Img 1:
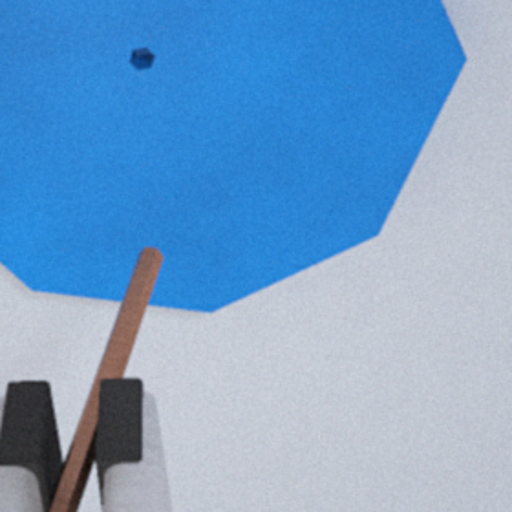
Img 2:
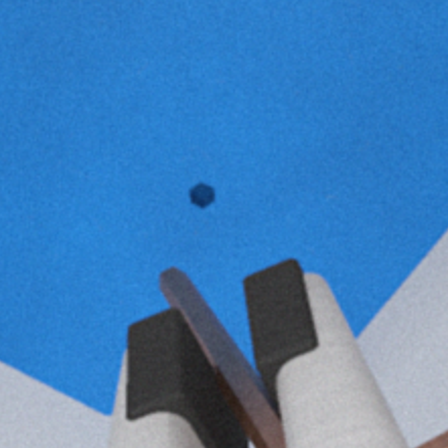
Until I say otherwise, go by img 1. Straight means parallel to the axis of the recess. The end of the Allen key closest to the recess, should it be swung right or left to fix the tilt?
It should be swung left.
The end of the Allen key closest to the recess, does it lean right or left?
It leans right.
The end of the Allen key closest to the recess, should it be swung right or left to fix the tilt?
It should be swung left.
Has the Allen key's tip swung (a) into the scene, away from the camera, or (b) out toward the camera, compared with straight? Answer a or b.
b
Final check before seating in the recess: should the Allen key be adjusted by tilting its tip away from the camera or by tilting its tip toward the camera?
It should be adjusted by tilting its tip 4° away from the camera.
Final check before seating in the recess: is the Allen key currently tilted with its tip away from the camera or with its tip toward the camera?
It is tilted with its tip 4° toward the camera.
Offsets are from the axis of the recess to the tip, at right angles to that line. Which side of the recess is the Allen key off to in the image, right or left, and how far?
Right, 2 mm
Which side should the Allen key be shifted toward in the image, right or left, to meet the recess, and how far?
Left, 2 mm
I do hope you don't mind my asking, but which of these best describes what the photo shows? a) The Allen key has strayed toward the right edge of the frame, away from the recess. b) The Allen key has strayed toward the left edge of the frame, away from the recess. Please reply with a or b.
a
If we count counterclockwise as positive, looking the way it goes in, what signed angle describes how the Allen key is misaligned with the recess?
-10°
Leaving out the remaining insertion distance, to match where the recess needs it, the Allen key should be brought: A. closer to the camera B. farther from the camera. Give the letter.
A
